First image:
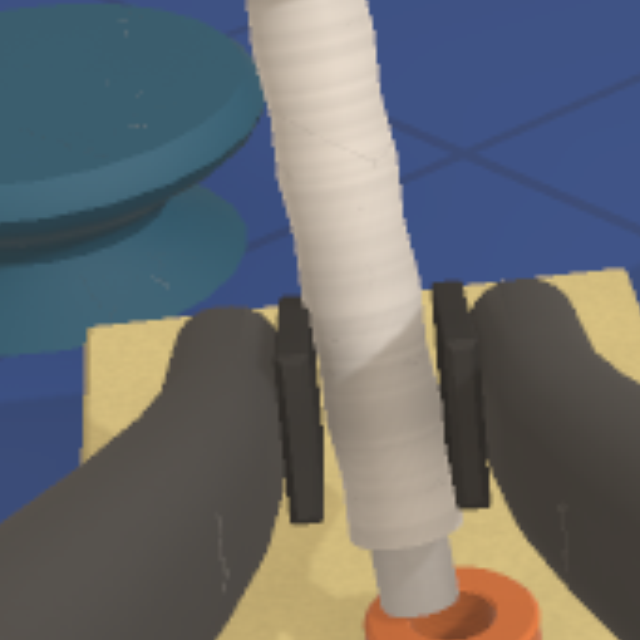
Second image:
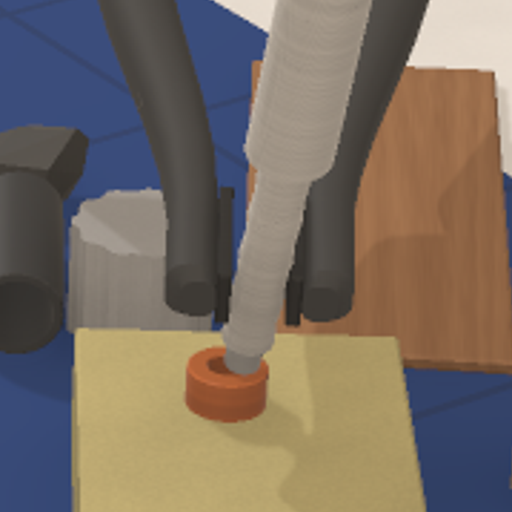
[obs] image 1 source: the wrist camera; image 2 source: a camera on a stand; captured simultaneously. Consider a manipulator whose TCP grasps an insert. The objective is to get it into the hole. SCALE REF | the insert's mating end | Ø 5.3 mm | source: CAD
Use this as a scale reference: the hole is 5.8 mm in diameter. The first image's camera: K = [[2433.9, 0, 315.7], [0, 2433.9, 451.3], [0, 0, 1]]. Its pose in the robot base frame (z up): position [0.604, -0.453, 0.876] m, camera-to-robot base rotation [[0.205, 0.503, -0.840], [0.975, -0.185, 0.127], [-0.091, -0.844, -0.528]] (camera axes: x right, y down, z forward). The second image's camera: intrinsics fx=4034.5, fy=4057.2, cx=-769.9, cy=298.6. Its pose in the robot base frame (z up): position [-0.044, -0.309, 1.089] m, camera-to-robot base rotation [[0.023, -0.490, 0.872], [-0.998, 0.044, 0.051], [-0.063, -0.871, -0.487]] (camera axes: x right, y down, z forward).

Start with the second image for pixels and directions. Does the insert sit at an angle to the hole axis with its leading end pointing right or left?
Left
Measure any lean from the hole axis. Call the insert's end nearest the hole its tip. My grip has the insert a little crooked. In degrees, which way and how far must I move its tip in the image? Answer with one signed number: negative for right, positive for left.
-6°
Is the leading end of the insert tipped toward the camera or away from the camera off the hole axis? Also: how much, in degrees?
Away, 15°
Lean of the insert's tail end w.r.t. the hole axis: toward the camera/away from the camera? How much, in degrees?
Toward, 15°
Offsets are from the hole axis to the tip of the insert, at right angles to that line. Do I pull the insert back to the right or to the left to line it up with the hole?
left
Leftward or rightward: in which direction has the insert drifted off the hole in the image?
Rightward
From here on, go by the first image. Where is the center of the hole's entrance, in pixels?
(451, 613)
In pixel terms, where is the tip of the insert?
(420, 602)
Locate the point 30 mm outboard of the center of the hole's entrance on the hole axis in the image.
(420, 211)
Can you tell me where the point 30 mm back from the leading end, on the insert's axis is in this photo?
(337, 166)
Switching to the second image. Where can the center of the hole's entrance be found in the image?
(227, 364)
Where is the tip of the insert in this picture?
(242, 362)
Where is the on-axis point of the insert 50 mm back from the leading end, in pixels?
(298, 111)
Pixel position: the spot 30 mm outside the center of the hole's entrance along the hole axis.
(239, 184)
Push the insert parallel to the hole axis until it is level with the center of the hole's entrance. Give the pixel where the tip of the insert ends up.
(241, 367)
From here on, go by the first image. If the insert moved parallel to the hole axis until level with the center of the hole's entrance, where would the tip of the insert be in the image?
(421, 612)
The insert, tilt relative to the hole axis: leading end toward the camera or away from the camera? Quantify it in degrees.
Toward, 15°
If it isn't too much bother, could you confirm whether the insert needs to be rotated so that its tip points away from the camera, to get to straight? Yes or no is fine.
Yes
